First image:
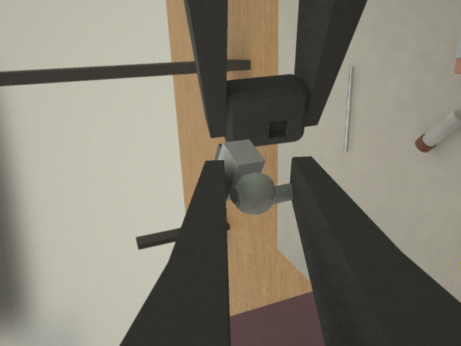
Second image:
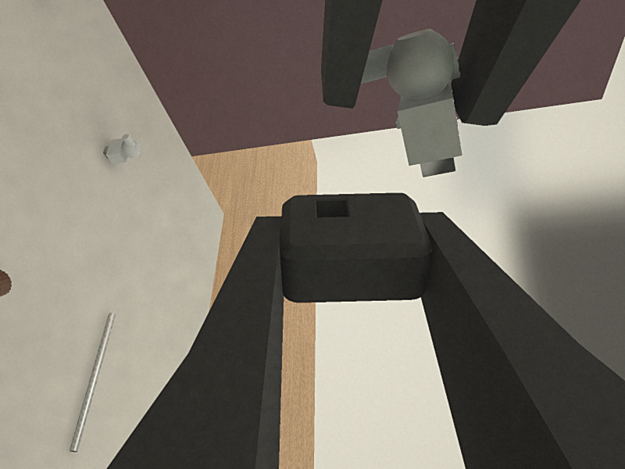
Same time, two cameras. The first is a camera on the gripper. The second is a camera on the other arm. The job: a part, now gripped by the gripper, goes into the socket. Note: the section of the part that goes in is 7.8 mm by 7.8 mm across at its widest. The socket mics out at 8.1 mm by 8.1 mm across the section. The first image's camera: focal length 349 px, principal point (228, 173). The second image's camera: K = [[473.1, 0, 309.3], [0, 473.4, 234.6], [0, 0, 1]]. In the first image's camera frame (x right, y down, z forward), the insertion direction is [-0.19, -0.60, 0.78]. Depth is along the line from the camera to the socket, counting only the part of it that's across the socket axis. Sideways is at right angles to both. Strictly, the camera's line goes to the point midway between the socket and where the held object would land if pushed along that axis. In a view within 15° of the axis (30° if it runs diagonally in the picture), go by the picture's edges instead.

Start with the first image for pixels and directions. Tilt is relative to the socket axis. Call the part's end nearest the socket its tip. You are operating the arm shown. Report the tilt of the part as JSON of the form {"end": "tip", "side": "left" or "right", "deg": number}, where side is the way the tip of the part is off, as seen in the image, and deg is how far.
{"end": "tip", "side": "left", "deg": 11}

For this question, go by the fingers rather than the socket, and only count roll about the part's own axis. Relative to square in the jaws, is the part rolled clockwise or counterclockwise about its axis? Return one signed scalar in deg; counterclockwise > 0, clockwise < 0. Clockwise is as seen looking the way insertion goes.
-17

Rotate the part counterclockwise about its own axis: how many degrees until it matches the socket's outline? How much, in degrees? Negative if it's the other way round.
13

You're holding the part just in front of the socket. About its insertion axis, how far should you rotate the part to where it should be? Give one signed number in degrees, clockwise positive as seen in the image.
-13°

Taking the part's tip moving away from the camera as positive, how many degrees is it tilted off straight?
-15°

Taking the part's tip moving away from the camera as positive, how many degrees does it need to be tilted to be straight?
15°
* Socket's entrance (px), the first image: (278, 129)
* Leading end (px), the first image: (224, 150)
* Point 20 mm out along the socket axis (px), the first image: (293, 155)
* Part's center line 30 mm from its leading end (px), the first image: (260, 203)
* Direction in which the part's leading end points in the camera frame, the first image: [-0.44, -0.67, 0.59]
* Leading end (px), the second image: (439, 168)
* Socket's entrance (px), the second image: (332, 207)
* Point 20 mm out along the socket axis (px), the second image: (332, 135)
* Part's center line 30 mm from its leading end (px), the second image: (415, 42)
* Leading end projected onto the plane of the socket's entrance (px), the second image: (433, 205)
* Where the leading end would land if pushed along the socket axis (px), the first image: (220, 136)

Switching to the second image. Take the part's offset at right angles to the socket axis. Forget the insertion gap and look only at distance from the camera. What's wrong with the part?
Too far from the camera.

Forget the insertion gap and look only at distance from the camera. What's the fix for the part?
Move it toward the camera.
